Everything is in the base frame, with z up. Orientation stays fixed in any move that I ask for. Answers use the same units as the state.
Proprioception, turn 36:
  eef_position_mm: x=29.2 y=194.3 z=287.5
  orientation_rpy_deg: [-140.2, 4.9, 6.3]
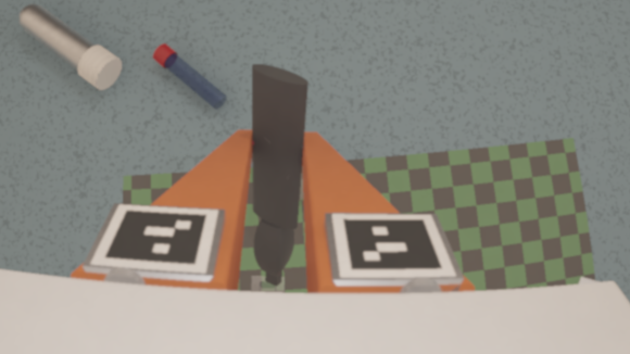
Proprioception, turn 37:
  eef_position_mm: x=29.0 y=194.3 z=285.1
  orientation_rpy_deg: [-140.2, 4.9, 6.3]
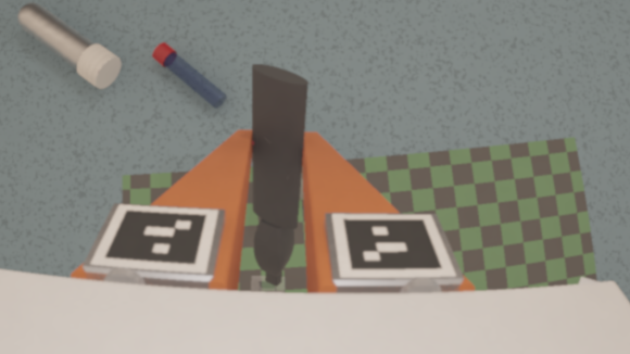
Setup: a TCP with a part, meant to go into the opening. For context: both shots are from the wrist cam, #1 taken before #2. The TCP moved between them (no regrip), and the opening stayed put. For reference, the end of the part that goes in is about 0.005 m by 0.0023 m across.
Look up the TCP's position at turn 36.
x=29.2 y=194.3 z=287.5
